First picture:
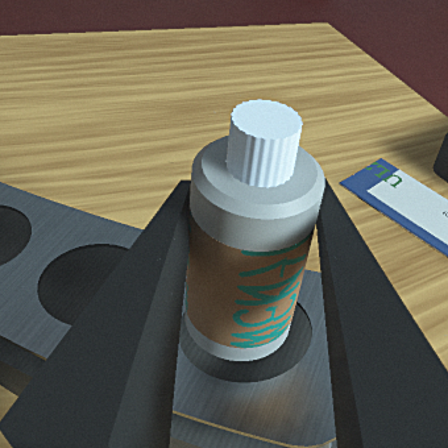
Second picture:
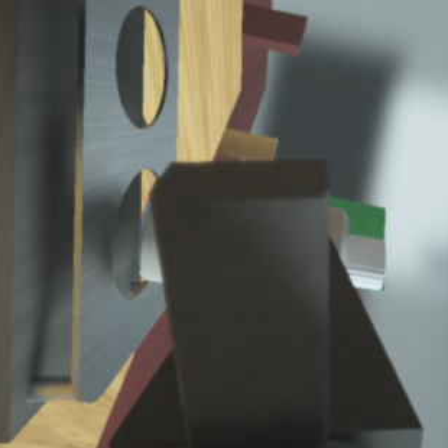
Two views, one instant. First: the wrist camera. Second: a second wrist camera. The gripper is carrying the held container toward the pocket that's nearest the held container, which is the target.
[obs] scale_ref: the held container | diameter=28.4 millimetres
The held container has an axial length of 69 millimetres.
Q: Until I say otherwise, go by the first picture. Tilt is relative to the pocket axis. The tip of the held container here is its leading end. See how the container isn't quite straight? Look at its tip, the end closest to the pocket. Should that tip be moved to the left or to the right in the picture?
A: Right
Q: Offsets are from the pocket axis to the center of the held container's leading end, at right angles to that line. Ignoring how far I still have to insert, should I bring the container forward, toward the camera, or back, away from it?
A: I should bring it back.
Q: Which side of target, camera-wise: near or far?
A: Near.
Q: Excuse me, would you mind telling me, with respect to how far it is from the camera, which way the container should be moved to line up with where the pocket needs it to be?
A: Farther from the camera
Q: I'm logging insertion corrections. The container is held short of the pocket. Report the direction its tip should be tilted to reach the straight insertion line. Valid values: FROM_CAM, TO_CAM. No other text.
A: TO_CAM
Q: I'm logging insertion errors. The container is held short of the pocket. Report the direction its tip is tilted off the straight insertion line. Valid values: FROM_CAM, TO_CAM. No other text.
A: FROM_CAM
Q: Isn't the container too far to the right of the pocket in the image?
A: No
